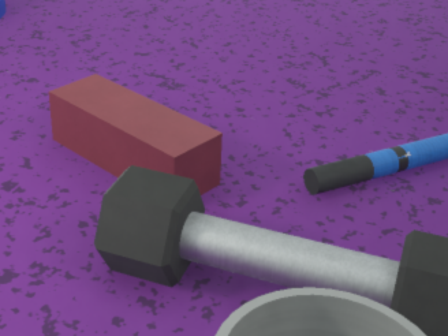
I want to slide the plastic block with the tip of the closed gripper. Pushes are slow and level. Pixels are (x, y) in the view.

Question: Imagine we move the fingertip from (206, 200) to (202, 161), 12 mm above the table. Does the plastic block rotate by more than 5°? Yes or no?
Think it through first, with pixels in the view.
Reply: In the view, it goes mostly up.
The center of mass is at (131, 136). Projected to the push's height, it's at (131, 145).
The push's line passes right of the center of mass.
Pushing up, right of the center of mass, turns it counterclockwise.
Answer: Yes
